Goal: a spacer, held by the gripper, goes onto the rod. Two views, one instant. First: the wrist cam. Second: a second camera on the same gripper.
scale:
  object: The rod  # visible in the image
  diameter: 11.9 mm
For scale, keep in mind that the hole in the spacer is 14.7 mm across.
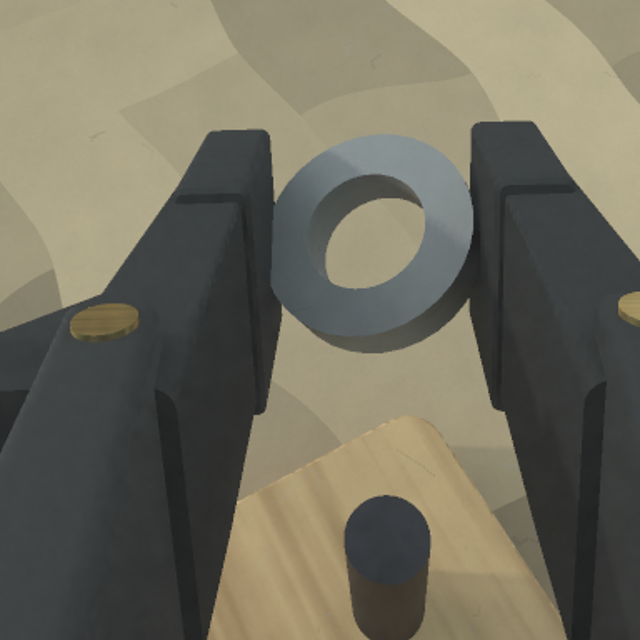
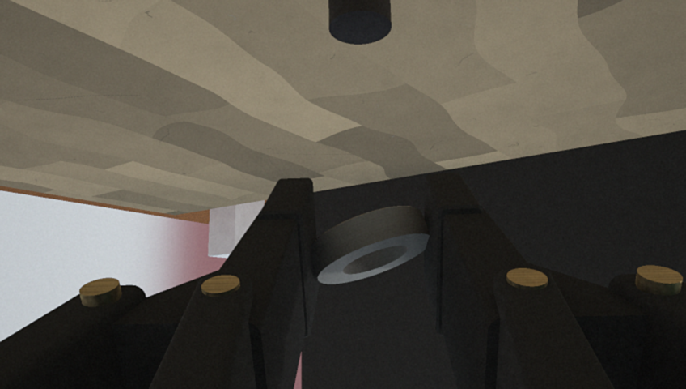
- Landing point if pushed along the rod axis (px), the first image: (383, 388)
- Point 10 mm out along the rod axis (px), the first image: (386, 512)
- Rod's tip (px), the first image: (387, 538)
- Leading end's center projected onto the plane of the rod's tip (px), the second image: (361, 80)
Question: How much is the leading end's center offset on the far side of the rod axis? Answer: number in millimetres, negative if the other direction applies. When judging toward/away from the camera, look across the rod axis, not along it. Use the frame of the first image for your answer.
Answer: 22.3
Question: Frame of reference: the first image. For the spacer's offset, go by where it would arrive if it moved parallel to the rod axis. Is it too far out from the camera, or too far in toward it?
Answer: Too far out from the camera, 22.3 mm.
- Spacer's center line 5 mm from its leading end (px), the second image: (373, 254)
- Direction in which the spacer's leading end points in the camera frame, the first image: [0.36, 0.48, 0.80]
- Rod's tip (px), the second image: (360, 28)
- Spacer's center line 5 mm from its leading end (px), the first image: (368, 234)
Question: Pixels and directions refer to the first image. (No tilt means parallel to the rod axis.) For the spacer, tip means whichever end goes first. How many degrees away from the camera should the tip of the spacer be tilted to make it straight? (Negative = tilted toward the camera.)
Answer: -10°
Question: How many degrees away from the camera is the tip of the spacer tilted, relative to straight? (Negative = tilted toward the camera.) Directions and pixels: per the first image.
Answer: 10°
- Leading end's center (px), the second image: (365, 233)
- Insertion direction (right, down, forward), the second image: [-0.02, -0.98, 0.21]
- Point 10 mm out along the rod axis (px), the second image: (361, 77)
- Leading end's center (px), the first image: (381, 251)
